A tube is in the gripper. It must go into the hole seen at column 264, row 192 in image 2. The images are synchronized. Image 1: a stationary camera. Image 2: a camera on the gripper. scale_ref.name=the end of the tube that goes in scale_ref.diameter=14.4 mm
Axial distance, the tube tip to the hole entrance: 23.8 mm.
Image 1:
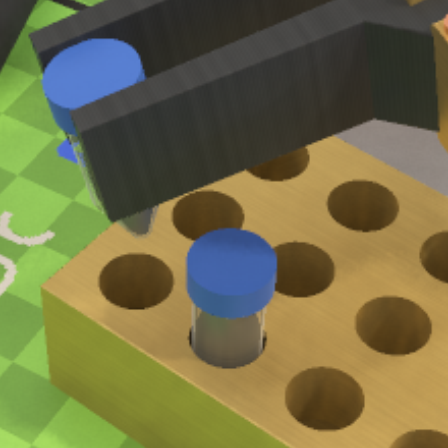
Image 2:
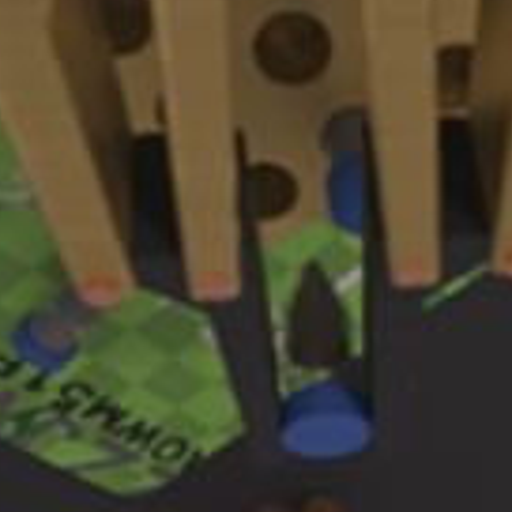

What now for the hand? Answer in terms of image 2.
Swing the tube's tail end 2.9° to the right and 11.1° toward the viewer, pivoting on its tip. Move the tube 8 mm to the left and 2 mm toward the viewer. Then slide it straight in.
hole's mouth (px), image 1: [136, 280]
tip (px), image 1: [142, 232]
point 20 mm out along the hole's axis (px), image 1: [134, 214]
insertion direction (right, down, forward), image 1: [-0.01, 0.61, 0.80]
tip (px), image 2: [312, 263]
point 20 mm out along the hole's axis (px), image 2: [270, 250]
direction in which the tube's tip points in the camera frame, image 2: [-0.11, -0.87, 0.47]
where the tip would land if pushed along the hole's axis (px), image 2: [302, 194]
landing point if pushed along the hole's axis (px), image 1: [143, 311]

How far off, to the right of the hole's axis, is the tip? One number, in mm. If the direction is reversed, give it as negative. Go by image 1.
1

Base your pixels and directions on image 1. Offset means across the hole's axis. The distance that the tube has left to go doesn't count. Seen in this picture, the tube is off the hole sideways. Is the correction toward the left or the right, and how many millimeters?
Toward the left, 1 mm
